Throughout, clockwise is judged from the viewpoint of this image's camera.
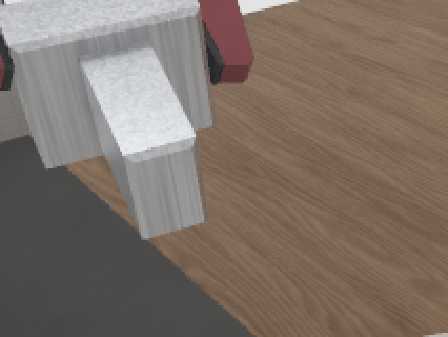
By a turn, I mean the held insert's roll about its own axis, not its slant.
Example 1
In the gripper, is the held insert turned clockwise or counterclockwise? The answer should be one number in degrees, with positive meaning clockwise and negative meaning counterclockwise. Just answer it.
-18
